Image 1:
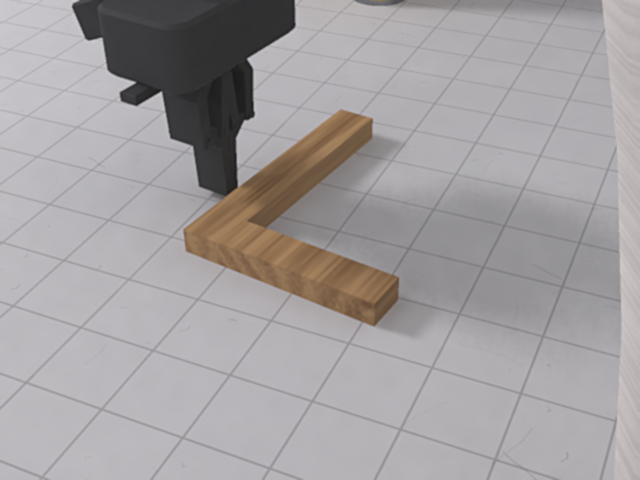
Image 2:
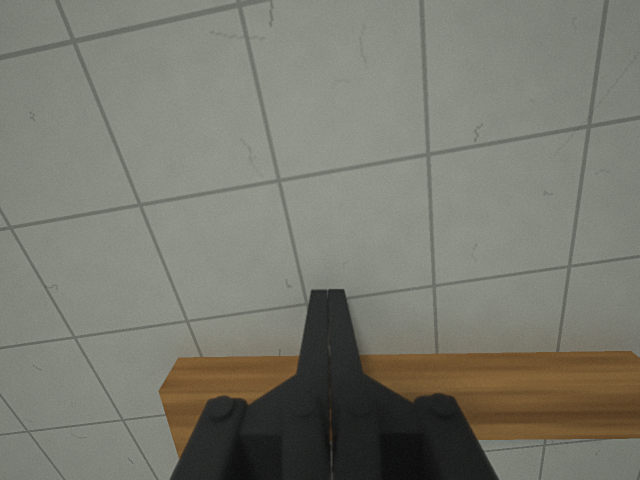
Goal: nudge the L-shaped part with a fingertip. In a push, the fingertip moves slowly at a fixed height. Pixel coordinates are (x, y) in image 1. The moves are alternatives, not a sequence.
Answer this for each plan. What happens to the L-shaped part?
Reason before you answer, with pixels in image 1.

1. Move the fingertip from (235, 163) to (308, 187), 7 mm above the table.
Center of mass: (293, 210)
Looking along the push, its line passes 26 mm left of the center of mass.
Pushing on the left turns it clockwise.
Answer: It slides, and turns clockwise by about 15° (seen from above).

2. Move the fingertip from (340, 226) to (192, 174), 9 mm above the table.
Center of mass: (293, 210)
Looking along the push, its line passes 1 mm left of the center of mass.
That leaves almost no lever to turn it.
Answer: It slides along with almost no turn.

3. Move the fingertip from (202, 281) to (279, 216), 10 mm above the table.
Center of mass: (293, 210)
Looking along the push, its line passes 2 mm left of the center of mass.
That leaves almost no lever to turn it.
Answer: It slides along with almost no turn.

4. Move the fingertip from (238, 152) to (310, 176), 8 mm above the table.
Center of mass: (293, 210)
Looking along the push, its line passes 37 mm left of the center of mass.
Pushing on the left turns it clockwise.
Answer: It slides, and turns clockwise by about 15° (seen from above).

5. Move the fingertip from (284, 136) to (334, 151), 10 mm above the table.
Center of mass: (293, 210)
Looking along the push, its line passes 67 mm left of the center of mass.
Pushing on the left turns it clockwise.
Answer: It slides, and turns clockwise by about 15° (seen from above).

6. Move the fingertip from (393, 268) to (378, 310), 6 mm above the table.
Center of mass: (293, 210)
Looking along the push, its line passes 68 mm left of the center of mass.
Pushing on the left turns it clockwise.
Answer: It slides, and turns clockwise by about 10° (seen from above).

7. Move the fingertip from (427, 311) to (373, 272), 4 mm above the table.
Center of mass: (293, 210)
Looking along the push, its line passes 1 mm right of the center of mass.
That leaves almost no lever to turn it.
Answer: It slides along with almost no turn.

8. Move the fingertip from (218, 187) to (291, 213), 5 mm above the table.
Center of mass: (293, 210)
The line of the push goes through the center of mass.
That leaves almost no lever to turn it.
Answer: It slides along with almost no turn.
